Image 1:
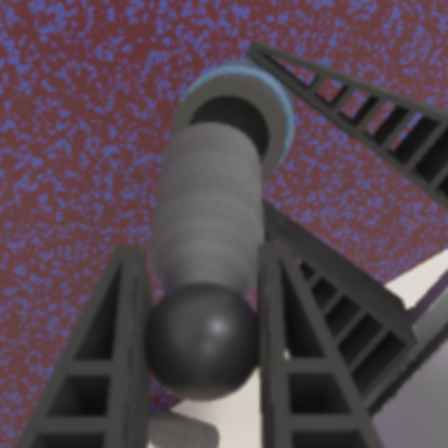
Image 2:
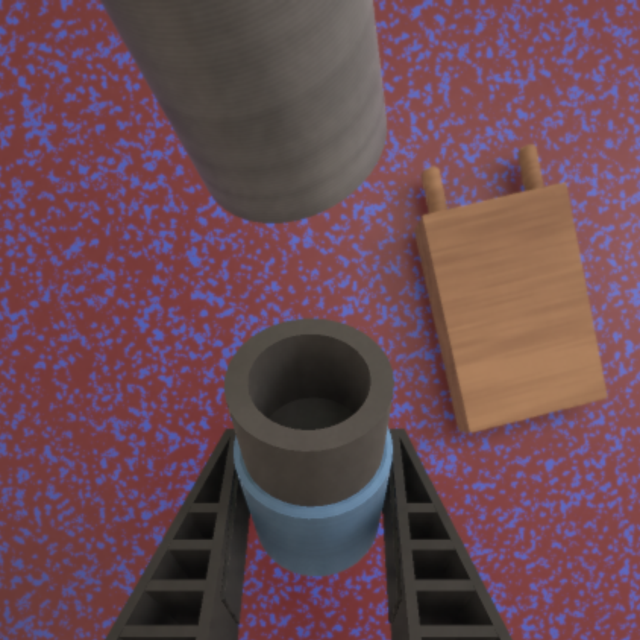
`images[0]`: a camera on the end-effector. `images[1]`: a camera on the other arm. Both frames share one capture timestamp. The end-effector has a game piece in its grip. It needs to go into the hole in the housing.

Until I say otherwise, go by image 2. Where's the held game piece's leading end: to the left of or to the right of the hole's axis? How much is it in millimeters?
0 mm
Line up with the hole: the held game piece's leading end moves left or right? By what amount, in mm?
0 mm
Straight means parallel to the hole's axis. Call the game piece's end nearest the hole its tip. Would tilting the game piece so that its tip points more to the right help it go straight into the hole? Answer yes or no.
no
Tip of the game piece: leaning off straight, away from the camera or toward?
Away
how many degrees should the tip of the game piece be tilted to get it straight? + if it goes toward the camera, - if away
+14°
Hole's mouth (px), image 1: (227, 138)
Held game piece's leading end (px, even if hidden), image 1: (210, 166)
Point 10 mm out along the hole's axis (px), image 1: (222, 145)
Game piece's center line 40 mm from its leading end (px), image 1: (203, 326)
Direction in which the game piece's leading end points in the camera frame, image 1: [0.02, -0.60, 0.80]
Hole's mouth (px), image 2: (309, 379)
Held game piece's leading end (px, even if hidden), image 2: (293, 147)
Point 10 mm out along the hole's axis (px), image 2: (306, 323)
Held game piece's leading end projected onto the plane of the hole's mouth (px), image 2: (307, 379)
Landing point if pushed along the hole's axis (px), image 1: (227, 139)
